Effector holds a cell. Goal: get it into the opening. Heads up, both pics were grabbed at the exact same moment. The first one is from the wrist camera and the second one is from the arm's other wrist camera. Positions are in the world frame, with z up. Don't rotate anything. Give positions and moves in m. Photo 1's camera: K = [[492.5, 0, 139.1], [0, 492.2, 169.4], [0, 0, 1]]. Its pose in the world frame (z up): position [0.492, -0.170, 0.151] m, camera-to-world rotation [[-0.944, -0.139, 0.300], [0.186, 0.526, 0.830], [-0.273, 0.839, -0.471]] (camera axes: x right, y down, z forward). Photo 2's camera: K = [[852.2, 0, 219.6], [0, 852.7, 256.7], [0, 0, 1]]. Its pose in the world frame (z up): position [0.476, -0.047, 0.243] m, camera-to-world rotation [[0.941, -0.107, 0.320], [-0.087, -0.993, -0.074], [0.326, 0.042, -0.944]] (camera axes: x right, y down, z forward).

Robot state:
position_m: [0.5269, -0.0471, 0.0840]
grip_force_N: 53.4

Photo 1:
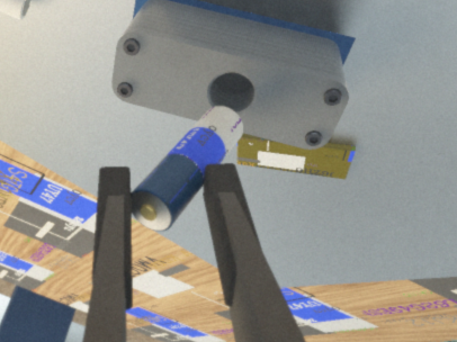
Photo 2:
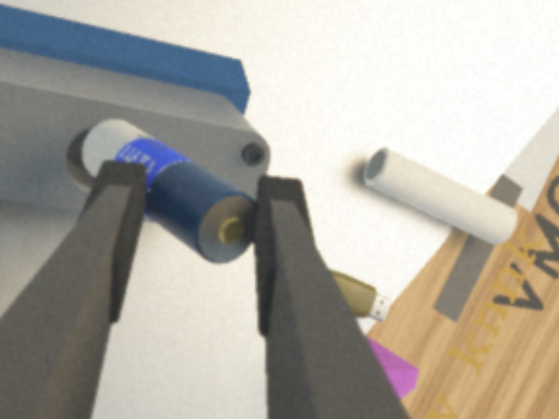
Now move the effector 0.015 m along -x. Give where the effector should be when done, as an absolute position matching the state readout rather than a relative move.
[0.5119, -0.0471, 0.0840]

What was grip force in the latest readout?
53.4 N
